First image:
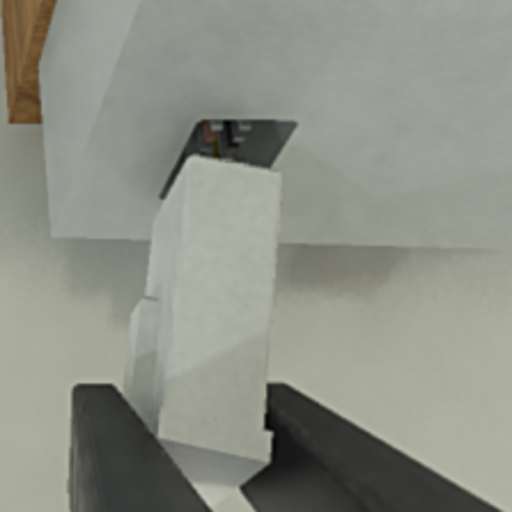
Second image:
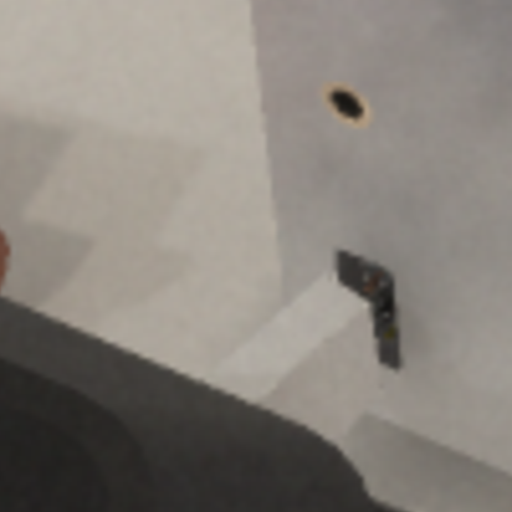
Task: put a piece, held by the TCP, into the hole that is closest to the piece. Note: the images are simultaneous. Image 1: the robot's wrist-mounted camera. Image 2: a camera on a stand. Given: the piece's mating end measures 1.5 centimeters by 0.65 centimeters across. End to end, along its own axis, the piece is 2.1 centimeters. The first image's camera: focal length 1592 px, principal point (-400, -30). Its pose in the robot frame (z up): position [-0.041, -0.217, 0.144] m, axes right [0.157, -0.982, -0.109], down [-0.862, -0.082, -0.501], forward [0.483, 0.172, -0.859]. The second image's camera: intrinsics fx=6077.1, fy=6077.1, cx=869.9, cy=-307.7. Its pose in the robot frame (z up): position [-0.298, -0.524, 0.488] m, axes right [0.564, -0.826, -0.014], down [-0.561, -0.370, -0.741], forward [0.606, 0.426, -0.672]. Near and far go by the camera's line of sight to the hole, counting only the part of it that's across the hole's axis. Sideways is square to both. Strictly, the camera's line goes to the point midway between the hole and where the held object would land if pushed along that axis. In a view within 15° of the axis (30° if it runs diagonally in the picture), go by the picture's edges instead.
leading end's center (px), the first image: (214, 196)
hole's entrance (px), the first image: (224, 162)
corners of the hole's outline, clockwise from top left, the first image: (198, 118), (301, 120), (248, 202), (156, 200)
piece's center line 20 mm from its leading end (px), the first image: (189, 461)
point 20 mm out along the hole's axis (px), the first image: (261, 432)
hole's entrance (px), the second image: (368, 310)
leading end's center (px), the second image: (355, 334)
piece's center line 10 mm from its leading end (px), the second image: (287, 394)
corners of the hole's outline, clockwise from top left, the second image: (333, 246), (392, 270), (402, 373), (344, 349)
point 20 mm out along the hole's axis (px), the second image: (259, 442)
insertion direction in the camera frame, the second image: [0.49, -0.59, 0.64]
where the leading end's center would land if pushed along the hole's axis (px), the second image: (365, 322)
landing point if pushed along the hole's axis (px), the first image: (211, 173)
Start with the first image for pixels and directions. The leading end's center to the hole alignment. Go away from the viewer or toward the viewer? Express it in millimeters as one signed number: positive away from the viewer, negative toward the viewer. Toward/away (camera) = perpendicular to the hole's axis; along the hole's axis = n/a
-1.8
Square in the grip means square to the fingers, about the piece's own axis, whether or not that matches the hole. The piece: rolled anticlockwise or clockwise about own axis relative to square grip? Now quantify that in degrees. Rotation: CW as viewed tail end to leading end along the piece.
anticlockwise, 6°
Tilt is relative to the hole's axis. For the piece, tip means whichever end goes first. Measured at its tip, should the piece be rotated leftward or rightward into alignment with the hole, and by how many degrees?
Leftward, 11°
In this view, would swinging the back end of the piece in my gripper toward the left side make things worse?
Yes
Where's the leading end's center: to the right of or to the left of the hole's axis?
left
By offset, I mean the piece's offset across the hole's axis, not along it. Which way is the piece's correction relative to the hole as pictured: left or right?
Right
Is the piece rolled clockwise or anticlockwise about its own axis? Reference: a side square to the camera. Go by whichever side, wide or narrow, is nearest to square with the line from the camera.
clockwise
